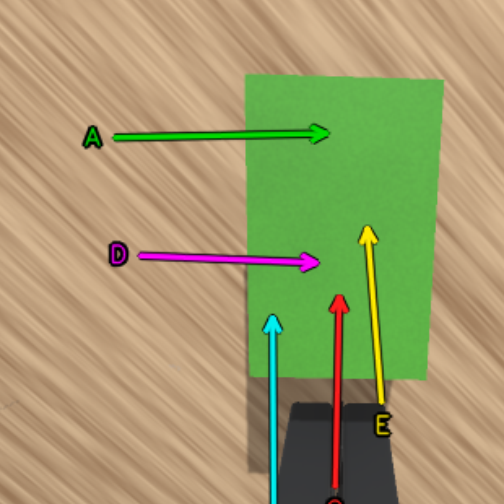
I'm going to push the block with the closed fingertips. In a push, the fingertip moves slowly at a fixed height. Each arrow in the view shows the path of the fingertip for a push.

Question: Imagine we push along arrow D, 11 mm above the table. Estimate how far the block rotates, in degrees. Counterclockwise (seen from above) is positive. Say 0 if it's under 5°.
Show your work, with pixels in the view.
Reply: The push goes from (140, 255) to (315, 262).
In the view, it goes mostly right.
The center of mass is at (341, 217). Projected to the push's height, it's at (342, 210).
The push's line passes below the center of mass.
Pushing right, below the center of mass, turns it counterclockwise.
Answer: 27
